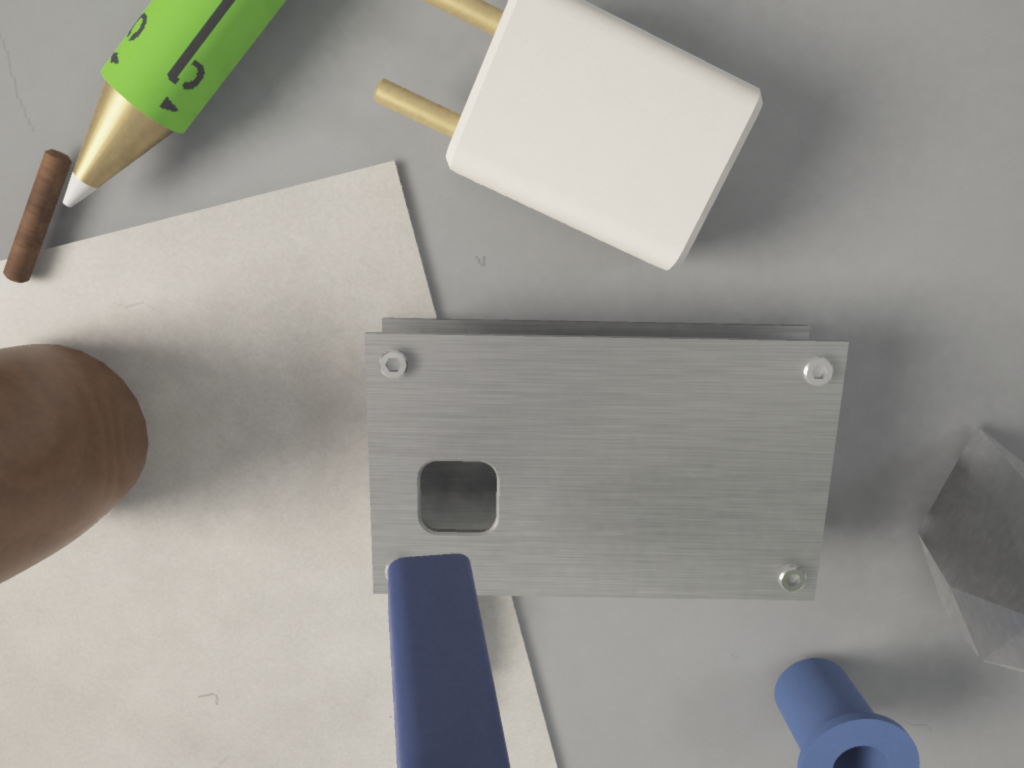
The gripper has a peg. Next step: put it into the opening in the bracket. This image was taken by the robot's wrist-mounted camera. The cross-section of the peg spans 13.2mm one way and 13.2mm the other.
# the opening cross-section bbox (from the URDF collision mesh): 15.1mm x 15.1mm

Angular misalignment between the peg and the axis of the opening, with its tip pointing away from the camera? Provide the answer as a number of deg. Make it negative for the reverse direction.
-15
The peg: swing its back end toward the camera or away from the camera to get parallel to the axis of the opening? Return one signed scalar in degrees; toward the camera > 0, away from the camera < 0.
15
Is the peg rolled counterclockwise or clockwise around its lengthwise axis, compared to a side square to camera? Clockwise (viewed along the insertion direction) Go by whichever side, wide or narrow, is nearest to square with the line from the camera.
clockwise
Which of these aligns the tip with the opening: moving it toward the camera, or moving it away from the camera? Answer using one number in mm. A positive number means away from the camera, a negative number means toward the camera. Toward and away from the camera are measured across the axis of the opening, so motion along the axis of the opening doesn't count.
-4.4
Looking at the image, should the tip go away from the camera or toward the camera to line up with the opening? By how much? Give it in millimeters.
4.4 mm toward
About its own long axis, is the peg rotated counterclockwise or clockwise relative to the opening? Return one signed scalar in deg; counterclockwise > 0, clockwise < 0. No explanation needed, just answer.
-3
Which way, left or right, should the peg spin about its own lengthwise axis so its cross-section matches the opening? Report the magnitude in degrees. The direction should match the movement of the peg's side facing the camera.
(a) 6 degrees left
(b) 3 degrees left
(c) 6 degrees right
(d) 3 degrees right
b
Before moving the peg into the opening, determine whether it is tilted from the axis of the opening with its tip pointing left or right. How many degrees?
15 degrees left
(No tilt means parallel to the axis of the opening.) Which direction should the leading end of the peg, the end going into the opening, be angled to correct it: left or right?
right
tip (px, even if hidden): [428, 581]
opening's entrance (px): [458, 498]
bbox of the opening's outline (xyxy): [419, 461, 497, 534]
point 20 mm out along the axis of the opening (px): [449, 545]
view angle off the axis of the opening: 24 degrees
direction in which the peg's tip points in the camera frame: [-0.19, -0.51, 0.84]
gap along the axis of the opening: 25.3 mm
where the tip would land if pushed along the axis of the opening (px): [443, 516]
